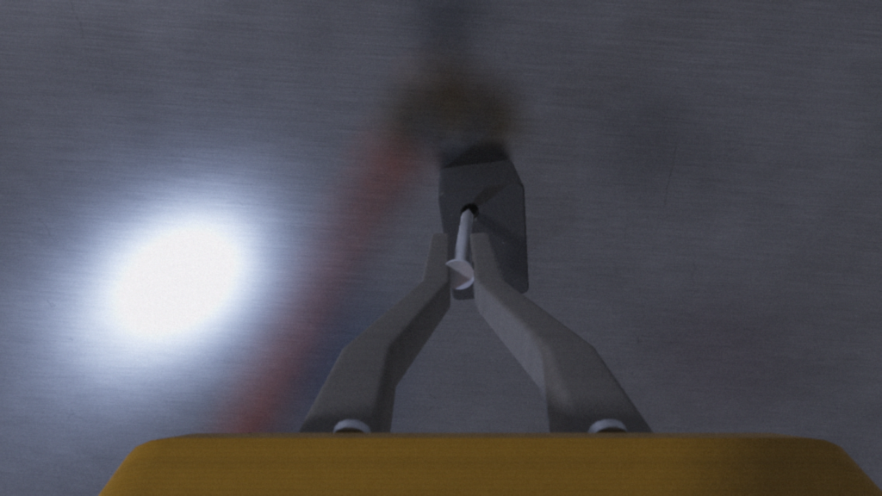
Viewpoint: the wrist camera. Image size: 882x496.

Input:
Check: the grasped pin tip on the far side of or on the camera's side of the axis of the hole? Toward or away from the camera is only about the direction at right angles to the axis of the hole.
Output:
Camera's side
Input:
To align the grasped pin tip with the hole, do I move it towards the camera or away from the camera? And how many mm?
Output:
1.4 mm away
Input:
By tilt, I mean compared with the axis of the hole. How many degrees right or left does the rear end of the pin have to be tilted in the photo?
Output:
6° right.
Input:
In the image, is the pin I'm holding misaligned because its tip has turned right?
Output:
Yes
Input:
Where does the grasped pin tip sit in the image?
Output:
(468,209)
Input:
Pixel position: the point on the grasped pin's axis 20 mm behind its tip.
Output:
(464,233)
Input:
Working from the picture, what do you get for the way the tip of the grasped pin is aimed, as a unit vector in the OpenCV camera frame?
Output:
[0.12, -0.48, 0.87]
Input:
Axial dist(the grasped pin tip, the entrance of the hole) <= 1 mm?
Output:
Yes
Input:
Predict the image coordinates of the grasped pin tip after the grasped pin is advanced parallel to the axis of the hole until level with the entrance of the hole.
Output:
(468,209)
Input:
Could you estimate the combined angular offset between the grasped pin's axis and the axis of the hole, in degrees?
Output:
6
